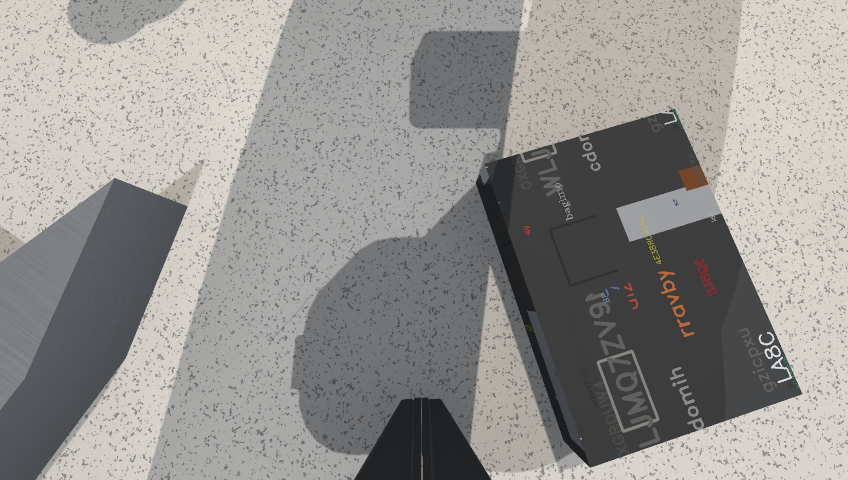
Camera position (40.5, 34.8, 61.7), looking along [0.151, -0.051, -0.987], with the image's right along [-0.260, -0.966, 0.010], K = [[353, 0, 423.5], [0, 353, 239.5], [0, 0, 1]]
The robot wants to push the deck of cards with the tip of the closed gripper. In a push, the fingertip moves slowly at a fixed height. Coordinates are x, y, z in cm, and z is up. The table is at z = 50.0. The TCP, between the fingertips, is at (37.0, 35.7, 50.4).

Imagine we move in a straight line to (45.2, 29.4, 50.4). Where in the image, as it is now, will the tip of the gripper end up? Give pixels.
(537, 120)

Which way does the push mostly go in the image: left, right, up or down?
up

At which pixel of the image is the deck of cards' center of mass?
(619, 275)

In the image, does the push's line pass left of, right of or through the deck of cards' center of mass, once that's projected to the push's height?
Left of it

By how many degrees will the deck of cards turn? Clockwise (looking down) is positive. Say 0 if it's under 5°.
30

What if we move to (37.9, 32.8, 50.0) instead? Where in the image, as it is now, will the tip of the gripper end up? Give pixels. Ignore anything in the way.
(501, 360)

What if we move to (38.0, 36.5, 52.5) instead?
(379, 414)

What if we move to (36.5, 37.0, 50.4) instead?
(383, 446)

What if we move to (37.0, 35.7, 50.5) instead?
(421, 420)

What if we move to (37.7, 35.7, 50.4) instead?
(415, 393)
